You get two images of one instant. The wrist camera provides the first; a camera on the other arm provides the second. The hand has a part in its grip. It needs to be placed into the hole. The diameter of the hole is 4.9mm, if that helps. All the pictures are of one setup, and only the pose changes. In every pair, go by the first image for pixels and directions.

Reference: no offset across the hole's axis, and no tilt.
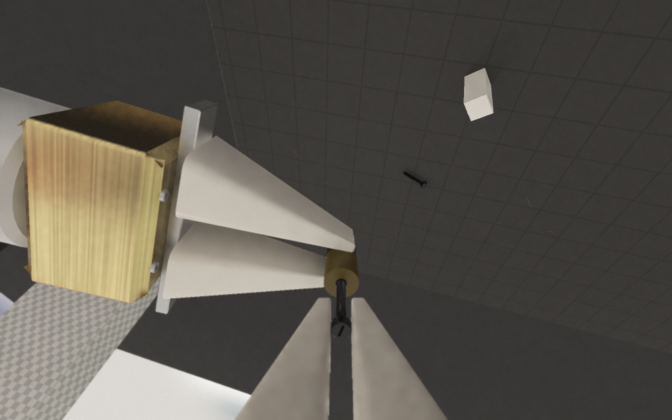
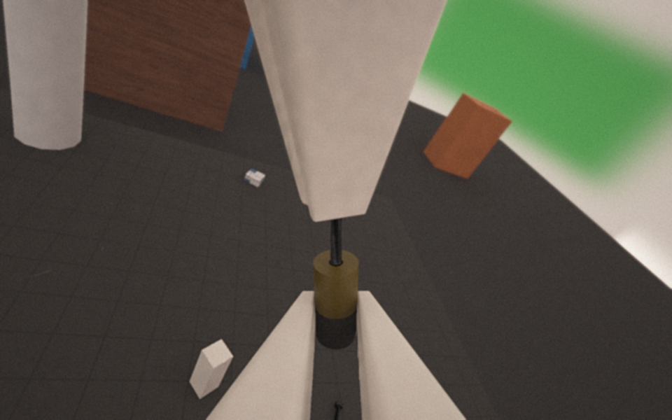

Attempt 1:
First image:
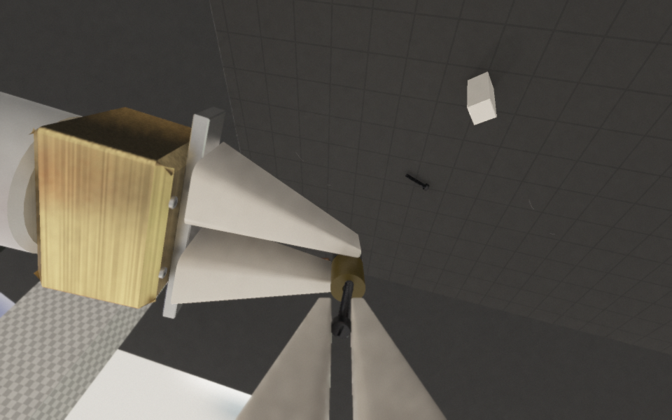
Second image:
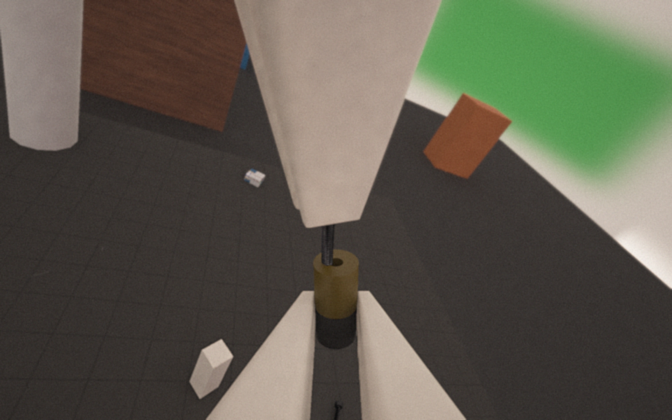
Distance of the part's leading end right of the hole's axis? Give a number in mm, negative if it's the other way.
1
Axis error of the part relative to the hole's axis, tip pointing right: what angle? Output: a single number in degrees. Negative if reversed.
8
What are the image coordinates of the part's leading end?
(349, 283)
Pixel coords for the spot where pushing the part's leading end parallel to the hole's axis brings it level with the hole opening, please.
(349, 283)
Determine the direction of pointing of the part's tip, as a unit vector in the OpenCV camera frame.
[0.15, -0.40, 0.91]

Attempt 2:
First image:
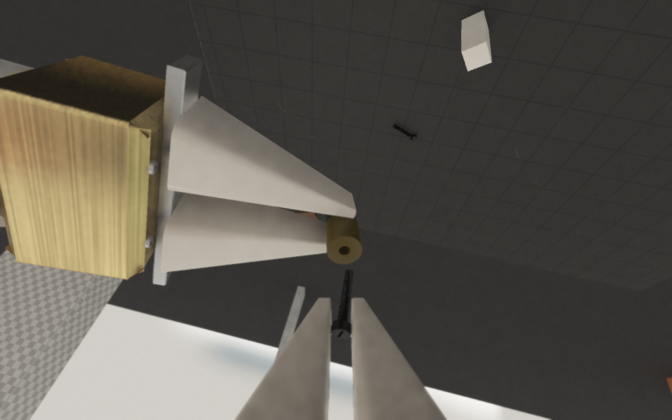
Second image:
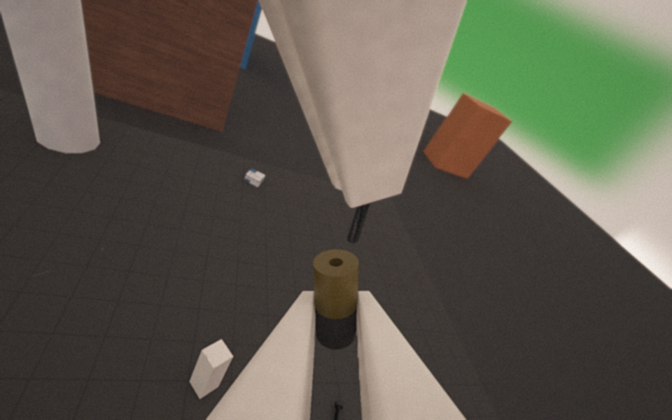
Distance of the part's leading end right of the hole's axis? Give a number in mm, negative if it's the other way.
1
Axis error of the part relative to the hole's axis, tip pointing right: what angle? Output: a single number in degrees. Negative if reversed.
12
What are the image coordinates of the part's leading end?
(349, 272)
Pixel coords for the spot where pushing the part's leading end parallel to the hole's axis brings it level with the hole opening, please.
(348, 261)
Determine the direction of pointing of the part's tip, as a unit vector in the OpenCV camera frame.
[0.14, -0.66, 0.74]
